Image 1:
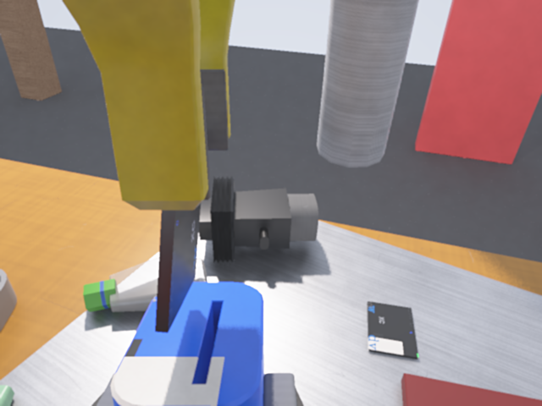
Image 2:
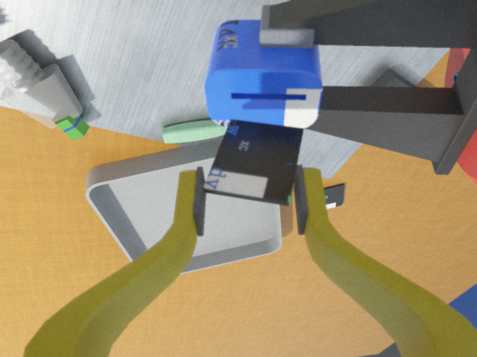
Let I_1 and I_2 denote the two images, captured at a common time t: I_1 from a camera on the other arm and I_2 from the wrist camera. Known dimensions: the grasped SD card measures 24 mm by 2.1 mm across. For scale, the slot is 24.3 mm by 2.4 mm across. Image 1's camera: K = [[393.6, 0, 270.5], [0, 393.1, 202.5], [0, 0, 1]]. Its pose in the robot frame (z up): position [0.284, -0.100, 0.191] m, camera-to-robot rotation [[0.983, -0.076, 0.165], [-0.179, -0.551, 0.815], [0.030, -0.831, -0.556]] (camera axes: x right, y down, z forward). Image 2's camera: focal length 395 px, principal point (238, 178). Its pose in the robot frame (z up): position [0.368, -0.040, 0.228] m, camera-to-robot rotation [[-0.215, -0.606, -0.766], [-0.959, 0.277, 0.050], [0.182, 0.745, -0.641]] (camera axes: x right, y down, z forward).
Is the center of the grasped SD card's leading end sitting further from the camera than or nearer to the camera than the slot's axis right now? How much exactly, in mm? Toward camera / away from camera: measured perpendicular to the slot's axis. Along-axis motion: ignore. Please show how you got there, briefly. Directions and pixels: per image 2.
Image 2: leading end at (266, 125), slot at (268, 97)
Image 1: leading end at (178, 301), slot at (209, 335)
Let g be the gap along the axis, d the offset away from image 2's camera, and s the offset to the right in image 2
s ≈ -0.1 mm
In image 2 it looks 9.2 mm out along the axis: 0.64 g + 0.77 d = 9.2
In image 1 it looks -5.4 mm across the axis (right is positive): -0.98 d - 0.19 s = -5.4
Solving: g = 7.7 mm, d = 5.5 mm
=> 5.5 mm further
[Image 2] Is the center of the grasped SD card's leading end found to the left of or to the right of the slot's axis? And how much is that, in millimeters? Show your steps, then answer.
Leading end at (266, 125), slot at (268, 97)
Gap along the axis ≈ 7.7 mm
Pushed straight in, it lands at (267, 109)
Its miss has a component of 0.4 px to the left
Scale that way ≈ 3.01 px/mm
Offset = 0.4 / 3.01 = 0.1 mm
=> 0.1 mm left
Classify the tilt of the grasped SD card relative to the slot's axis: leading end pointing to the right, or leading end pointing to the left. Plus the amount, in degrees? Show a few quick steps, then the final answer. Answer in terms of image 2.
Leading end at (266, 125)
30 mm back along its center line: (247, 191)
If it were straight, that would be at (263, 200)
The difference has a component of 16.5 px to the left
At about 3.62 px/mm, that's 16.5 / 3.62 = 4.6 mm
Its tail end leans asin(4.6 / 30) = 9° that way, so its leading end points to the right
=> 9 degrees right
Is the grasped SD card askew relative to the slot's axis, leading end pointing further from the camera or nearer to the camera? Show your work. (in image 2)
If it were straight, the grasped SD card would be seen about 44° from end-on
It's seen about 39° from end-on
Its tail end leans 44 - 39 = 5° nearer to the camera, so its leading end points further from the camera
=> further
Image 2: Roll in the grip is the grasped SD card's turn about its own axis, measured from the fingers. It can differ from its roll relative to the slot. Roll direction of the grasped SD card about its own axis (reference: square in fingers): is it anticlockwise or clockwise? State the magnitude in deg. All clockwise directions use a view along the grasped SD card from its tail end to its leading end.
1 degree clockwise
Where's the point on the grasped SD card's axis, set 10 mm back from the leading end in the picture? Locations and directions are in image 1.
(181, 250)
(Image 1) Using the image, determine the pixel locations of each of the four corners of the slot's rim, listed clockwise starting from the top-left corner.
(212, 300), (223, 300), (206, 383), (191, 383)
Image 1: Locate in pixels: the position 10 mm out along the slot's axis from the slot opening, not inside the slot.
(206, 290)
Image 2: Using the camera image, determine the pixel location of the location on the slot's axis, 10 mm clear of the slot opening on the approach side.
(267, 117)
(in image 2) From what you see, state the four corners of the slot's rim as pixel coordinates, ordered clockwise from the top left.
(231, 93), (306, 94), (305, 100), (231, 99)
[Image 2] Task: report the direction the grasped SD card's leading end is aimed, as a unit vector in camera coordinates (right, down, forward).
[0.23, -0.70, 0.68]
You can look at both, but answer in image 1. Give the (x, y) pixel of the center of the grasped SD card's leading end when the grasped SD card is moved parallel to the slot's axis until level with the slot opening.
(181, 335)
